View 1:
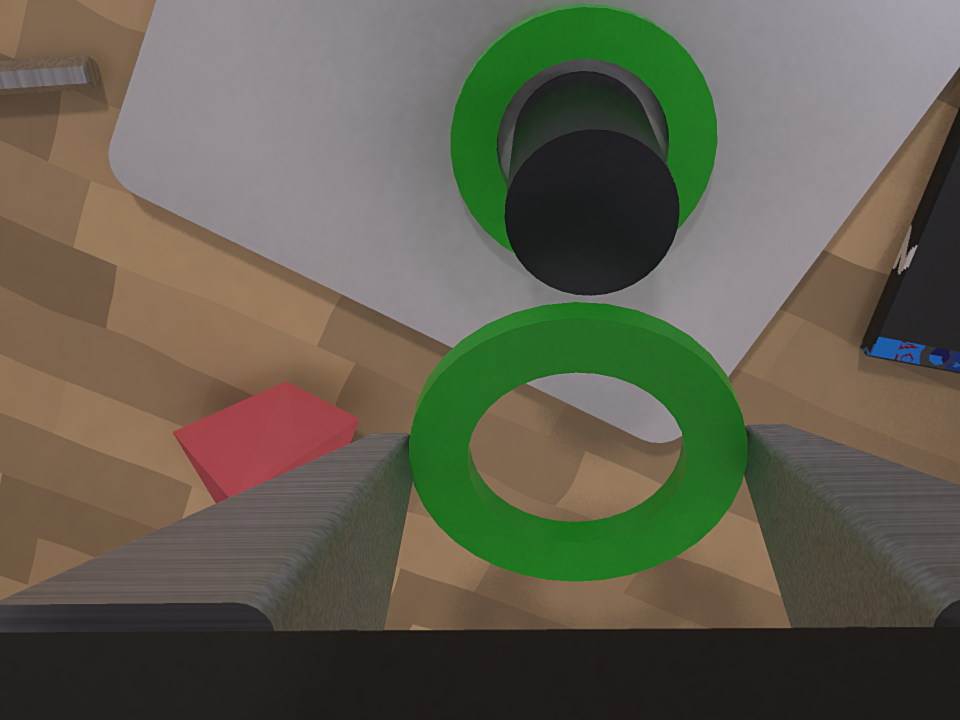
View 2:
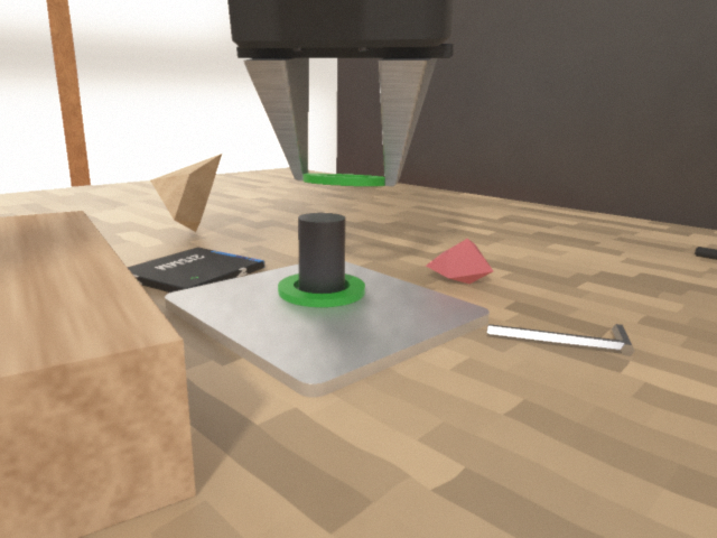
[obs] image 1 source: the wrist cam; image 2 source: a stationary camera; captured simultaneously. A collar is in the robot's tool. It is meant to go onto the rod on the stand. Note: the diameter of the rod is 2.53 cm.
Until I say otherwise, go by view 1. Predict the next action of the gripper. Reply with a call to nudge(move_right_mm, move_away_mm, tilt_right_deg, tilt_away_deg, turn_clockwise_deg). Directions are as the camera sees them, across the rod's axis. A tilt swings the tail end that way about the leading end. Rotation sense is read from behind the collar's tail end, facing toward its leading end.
nudge(5.1, -29.7, 0, -6, 0)
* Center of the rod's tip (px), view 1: (591, 216)
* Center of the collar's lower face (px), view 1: (574, 443)
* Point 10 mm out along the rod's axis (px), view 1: (594, 240)
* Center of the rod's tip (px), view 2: (321, 217)
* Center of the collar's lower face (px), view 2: (345, 183)
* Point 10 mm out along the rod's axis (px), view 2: (321, 198)
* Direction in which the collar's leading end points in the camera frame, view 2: [-0.05, 0.98, 0.20]
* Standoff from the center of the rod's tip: 14.0 mm
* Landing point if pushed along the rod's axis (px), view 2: (344, 207)
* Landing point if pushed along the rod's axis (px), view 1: (572, 395)
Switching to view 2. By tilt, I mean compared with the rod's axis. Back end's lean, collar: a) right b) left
a
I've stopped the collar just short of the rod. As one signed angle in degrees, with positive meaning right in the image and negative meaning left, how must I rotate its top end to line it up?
-1.7°
